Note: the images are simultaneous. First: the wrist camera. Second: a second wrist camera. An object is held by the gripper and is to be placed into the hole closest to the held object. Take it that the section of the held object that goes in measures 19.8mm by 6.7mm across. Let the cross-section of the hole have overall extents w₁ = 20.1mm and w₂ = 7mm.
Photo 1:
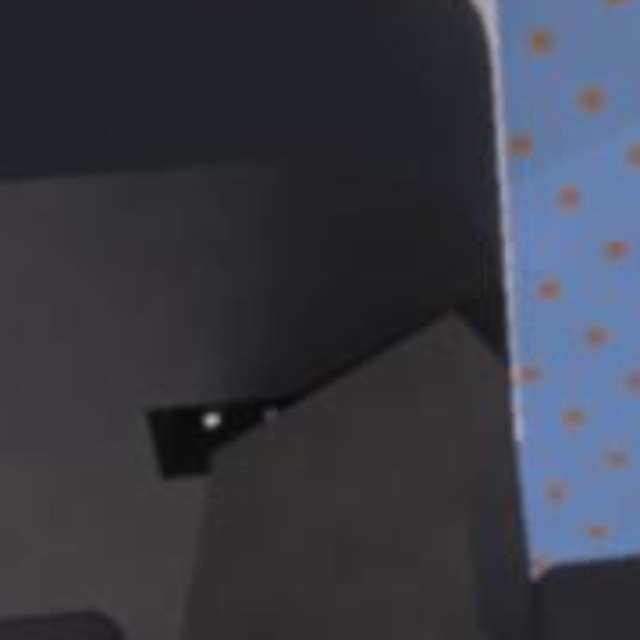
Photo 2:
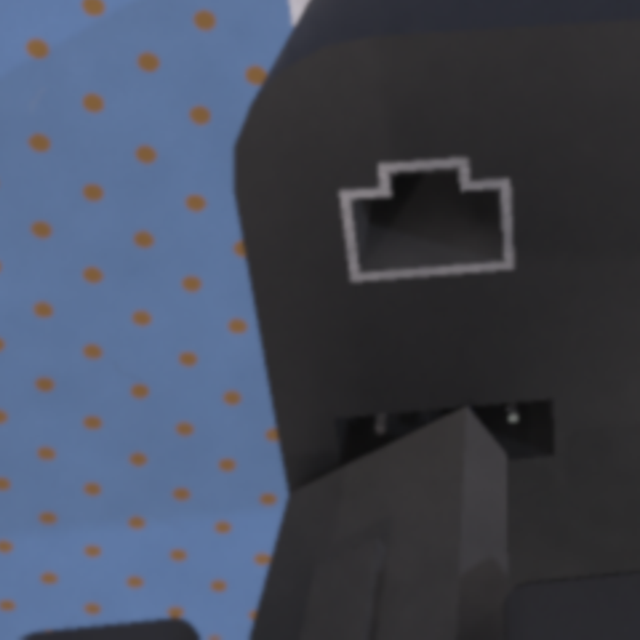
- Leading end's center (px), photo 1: [361, 406]
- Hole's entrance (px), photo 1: [297, 431]
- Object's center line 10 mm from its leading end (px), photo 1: [356, 556]
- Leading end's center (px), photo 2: [396, 471]
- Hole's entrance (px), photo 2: [447, 437]
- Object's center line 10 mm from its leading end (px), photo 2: [381, 584]
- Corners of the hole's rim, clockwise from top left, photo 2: [333, 418], [553, 398], [555, 456], [342, 475]
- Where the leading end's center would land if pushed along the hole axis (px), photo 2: [397, 464]
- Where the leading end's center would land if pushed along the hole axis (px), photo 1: [362, 397]
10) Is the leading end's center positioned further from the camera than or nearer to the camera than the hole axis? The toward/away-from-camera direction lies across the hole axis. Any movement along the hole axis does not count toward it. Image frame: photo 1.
Nearer
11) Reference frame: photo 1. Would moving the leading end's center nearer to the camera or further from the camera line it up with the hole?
Further
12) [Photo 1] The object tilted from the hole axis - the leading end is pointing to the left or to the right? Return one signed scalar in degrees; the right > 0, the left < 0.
-3
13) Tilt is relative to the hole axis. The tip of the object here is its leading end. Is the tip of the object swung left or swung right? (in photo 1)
It's swung left.
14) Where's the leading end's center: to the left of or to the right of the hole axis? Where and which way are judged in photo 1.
Right
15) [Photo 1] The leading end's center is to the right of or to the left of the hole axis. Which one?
Right
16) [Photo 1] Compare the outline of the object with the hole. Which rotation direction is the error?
Counterclockwise
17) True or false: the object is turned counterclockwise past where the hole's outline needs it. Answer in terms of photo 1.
True
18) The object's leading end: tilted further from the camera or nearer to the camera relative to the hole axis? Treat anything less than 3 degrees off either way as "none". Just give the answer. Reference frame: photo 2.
none
